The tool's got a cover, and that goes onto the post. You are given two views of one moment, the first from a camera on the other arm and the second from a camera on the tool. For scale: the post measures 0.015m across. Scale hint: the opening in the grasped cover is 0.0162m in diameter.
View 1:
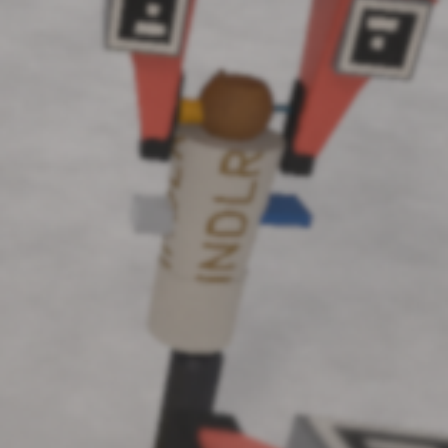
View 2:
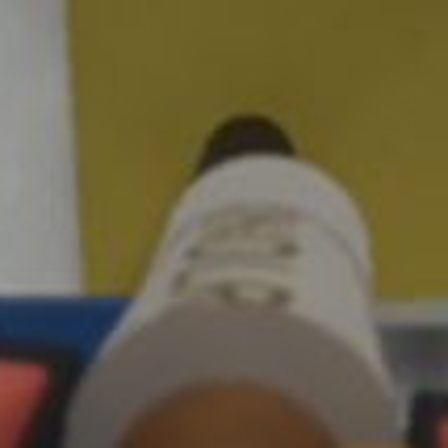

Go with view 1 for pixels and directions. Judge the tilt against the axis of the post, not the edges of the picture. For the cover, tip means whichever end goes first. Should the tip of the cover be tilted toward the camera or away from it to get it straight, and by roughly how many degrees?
Away from the camera, 5°
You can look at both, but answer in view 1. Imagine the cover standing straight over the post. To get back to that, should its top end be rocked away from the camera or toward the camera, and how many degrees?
Toward the camera, 5 degrees.
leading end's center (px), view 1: (188, 331)
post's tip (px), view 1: (198, 348)
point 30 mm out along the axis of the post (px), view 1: (217, 254)
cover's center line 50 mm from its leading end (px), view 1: (224, 156)
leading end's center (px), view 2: (266, 255)
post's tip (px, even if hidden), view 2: (236, 245)
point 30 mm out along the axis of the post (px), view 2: (227, 309)
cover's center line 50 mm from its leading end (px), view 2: (239, 432)
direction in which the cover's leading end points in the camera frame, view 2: [-0.01, -0.36, 0.93]
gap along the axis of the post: 5.7 mm
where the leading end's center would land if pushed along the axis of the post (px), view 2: (267, 245)
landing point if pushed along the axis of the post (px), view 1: (185, 348)
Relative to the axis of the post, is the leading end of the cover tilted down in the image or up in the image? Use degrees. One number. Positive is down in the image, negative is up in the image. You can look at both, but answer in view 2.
-4
